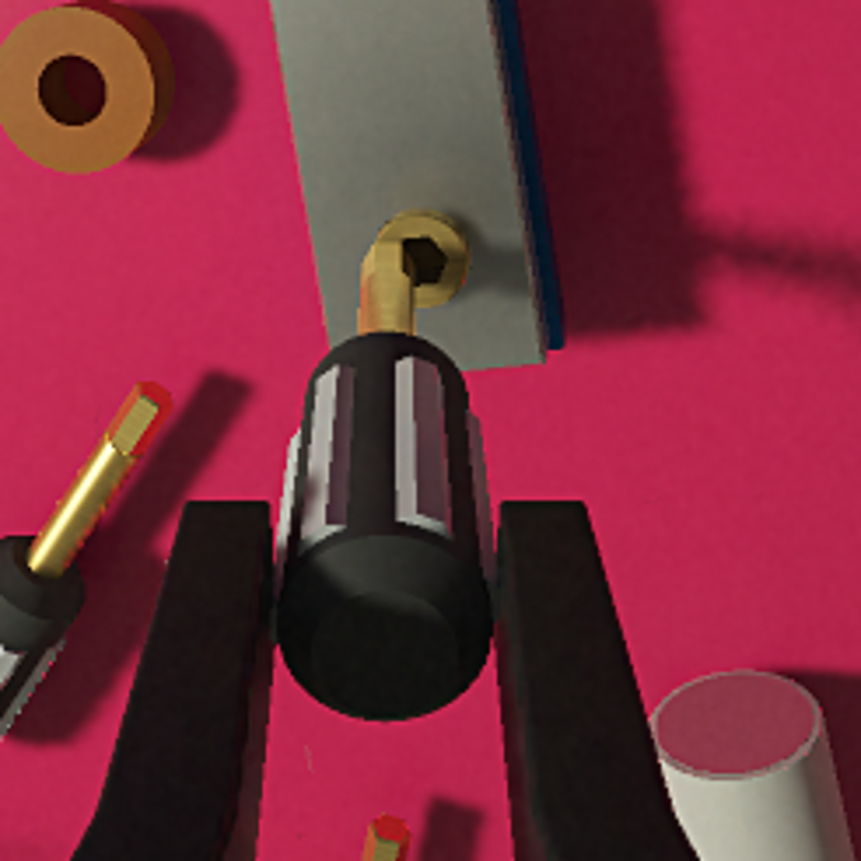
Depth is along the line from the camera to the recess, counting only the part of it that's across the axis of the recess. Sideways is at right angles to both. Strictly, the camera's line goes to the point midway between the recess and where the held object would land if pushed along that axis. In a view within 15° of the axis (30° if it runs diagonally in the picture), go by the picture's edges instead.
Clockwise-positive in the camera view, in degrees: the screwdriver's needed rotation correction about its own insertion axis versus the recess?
-10°
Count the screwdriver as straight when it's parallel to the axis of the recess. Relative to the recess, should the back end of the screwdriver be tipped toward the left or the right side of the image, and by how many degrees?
Toward the left side, 10 degrees
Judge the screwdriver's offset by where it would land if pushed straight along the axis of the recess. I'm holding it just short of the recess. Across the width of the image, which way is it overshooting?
To the left.
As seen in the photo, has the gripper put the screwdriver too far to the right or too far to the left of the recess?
It has put it too far to the left.
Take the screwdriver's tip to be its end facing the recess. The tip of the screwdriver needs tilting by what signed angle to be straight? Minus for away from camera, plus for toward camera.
-2°
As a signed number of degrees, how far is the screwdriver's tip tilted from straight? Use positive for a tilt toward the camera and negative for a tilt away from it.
+2°
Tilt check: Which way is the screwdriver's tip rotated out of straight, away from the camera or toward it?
The tip is rotated 2° toward the camera.
